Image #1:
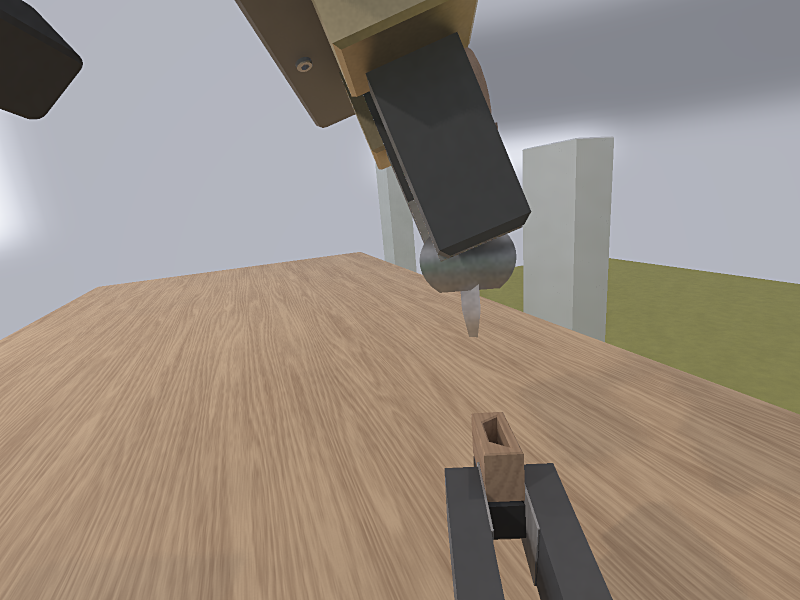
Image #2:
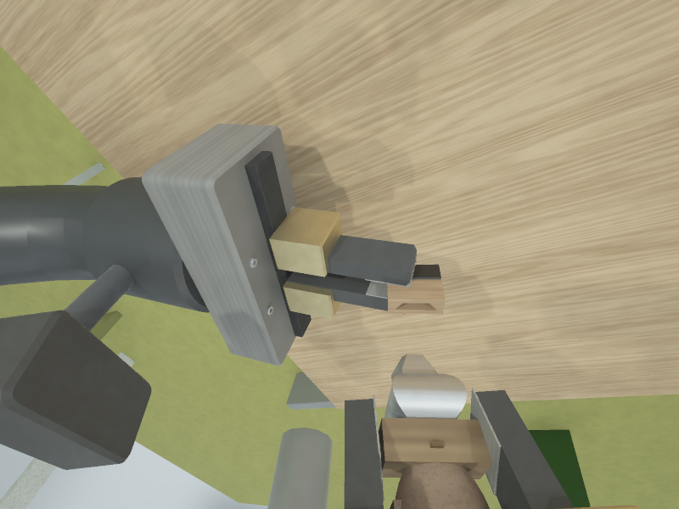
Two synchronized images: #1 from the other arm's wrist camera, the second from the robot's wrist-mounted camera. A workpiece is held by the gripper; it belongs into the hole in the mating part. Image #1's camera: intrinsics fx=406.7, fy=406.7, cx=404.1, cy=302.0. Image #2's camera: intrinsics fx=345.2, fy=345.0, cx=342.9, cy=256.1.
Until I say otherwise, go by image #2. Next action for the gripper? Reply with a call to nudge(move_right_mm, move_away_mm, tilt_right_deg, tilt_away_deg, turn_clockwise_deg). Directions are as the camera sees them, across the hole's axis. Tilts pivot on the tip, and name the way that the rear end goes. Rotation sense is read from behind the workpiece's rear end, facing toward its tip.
nudge(2.3, 5.1, -5, 0, -7)
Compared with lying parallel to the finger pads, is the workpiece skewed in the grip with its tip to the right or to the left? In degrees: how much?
right, 1.4 degrees
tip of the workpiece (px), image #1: (473, 334)
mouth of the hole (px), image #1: (494, 430)
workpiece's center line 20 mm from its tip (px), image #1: (467, 258)
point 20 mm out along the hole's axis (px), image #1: (491, 360)
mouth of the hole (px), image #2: (415, 307)
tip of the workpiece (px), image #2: (414, 355)
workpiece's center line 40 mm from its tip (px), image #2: (435, 473)
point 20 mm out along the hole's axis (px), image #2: (419, 345)
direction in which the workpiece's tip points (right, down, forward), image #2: [0.00, -0.64, 0.77]
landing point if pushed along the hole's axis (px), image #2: (409, 300)
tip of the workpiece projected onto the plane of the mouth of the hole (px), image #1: (478, 436)
